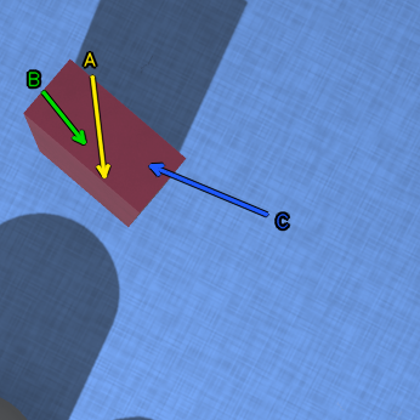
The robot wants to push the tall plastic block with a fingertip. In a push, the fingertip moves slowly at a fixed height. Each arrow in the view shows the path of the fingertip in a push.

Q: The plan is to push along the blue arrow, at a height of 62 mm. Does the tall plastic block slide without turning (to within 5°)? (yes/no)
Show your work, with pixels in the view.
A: The push goes from [266, 214] to [151, 166].
In the view, it goes mostly left.
The center of mass is at [103, 154]. Projected to the push's height, it's at [103, 147].
The push's line passes through the center of mass.
Pushing left, through the center of mass, slides it with almost no turn.
Answer: yes
